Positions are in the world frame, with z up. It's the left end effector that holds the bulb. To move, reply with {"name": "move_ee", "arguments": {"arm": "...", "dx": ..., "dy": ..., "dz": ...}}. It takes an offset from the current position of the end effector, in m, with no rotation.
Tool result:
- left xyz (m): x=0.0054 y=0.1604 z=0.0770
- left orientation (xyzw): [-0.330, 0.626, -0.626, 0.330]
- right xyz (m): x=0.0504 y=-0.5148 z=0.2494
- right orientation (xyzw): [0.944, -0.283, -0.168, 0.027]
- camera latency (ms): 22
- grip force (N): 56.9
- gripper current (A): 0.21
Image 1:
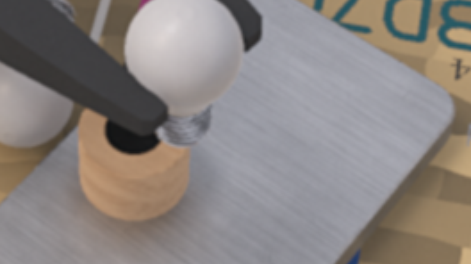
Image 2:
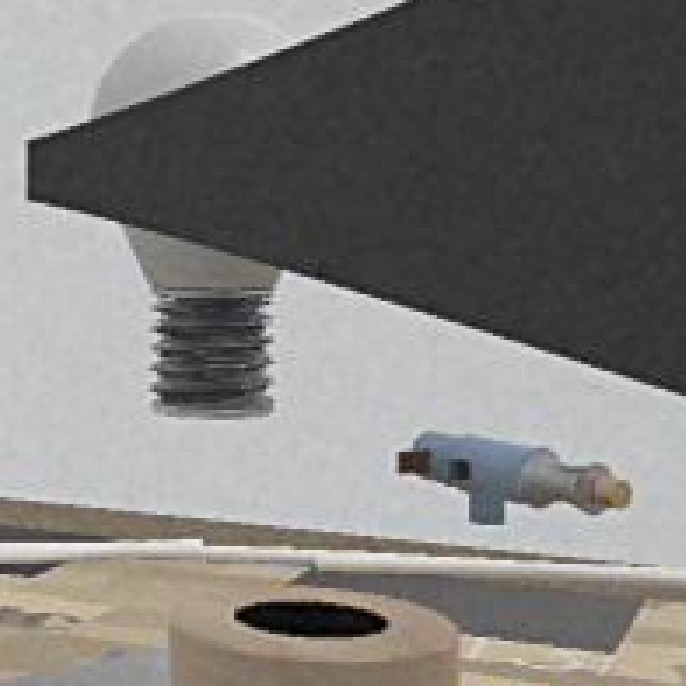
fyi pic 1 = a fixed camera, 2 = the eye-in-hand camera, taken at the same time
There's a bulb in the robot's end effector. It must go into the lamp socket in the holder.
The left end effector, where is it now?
x=0.0054 y=0.1604 z=0.0770

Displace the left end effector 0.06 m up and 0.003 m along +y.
{"name": "move_ee", "arguments": {"arm": "left", "dx": 0.0000, "dy": 0.0030, "dz": 0.0600}}
